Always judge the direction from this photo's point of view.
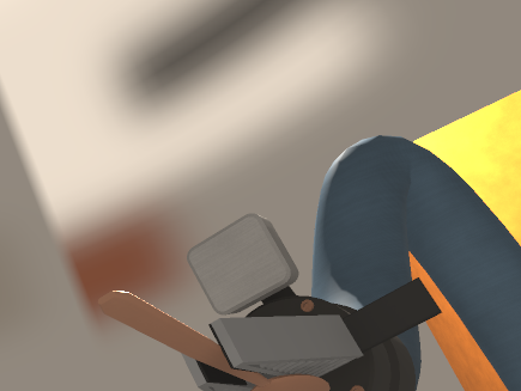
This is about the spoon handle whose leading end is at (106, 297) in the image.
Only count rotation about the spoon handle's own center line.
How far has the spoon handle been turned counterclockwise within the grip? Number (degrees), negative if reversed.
-4.1
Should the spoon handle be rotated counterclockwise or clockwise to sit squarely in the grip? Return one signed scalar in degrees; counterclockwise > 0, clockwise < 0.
4.1
